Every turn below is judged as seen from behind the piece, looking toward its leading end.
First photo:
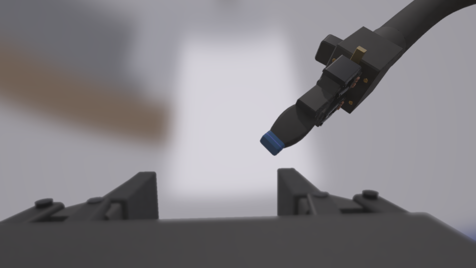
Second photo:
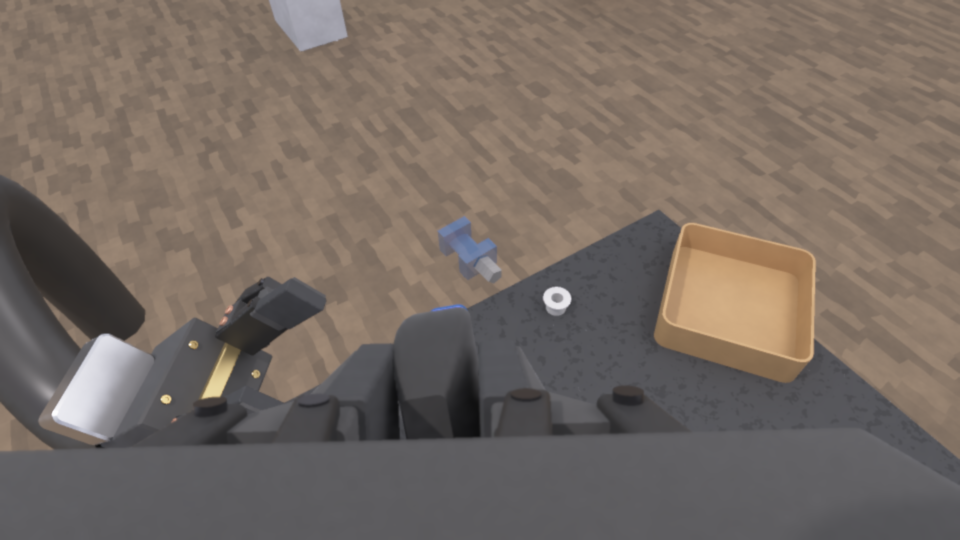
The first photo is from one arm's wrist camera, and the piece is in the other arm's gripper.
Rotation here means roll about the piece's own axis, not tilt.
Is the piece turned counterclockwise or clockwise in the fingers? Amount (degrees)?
counterclockwise, 9 deg
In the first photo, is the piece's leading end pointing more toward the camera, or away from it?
toward
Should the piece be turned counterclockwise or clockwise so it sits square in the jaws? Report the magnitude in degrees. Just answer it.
clockwise, 9 deg
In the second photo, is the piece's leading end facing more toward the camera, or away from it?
away
